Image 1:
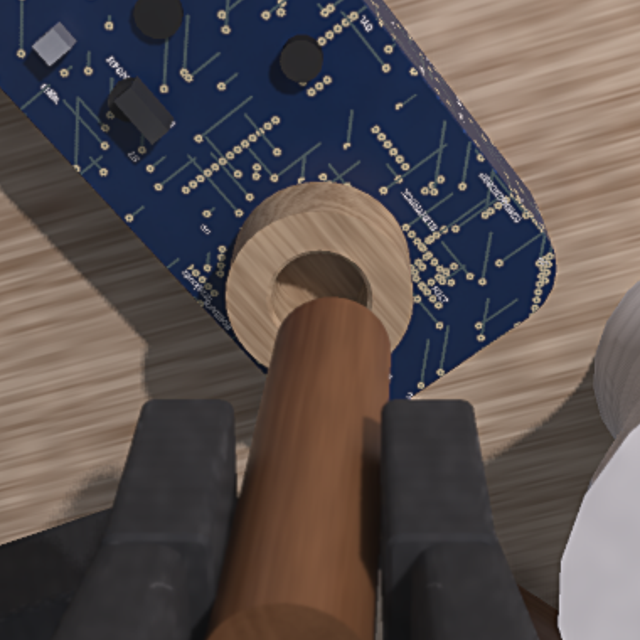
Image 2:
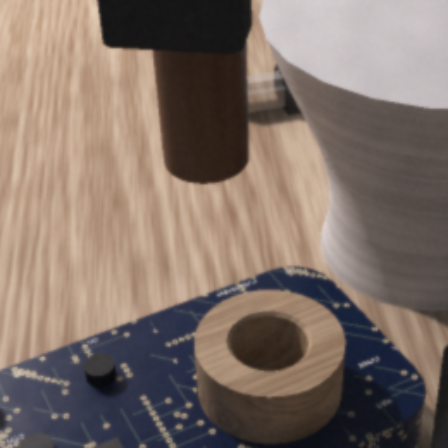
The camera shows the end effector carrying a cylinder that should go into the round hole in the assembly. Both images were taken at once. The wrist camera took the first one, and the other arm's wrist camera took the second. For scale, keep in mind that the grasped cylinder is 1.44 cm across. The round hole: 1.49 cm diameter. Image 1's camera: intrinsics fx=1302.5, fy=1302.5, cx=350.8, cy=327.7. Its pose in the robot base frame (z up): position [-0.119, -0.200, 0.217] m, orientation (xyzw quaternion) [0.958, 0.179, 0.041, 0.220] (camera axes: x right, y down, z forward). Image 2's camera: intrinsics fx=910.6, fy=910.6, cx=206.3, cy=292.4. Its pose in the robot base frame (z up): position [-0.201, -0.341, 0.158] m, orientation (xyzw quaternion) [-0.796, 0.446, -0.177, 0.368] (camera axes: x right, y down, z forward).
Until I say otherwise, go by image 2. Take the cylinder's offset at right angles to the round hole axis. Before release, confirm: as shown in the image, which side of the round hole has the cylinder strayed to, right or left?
Left

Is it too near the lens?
No

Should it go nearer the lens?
Yes

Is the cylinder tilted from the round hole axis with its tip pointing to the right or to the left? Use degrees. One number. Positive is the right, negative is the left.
0

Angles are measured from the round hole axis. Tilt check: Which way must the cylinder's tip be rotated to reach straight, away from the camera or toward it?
The tip must be rotated 3° toward the camera.

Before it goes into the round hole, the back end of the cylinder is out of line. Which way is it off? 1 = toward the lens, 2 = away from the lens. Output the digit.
1

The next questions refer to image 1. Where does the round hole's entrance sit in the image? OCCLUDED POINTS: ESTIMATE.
[319, 299]

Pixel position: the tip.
[332, 350]

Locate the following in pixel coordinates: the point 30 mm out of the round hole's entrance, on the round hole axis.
[314, 393]

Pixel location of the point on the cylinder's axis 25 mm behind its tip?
[317, 457]

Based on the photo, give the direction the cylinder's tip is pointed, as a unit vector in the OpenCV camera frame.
[0.05, -0.44, 0.90]

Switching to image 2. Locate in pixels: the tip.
[206, 157]

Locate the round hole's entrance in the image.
[269, 340]

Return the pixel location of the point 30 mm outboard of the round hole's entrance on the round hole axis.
[269, 214]

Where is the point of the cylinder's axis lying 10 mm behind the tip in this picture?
[203, 106]

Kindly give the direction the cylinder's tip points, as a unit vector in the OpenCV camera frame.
[0.05, 0.71, 0.70]

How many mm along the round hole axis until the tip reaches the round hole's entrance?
38.9 mm

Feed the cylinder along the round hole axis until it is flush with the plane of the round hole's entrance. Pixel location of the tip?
[215, 324]

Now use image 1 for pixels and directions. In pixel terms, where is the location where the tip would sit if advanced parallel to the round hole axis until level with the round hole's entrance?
[336, 233]

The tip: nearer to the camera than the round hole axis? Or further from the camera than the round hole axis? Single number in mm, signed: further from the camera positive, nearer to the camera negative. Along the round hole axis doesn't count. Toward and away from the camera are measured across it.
-11.1
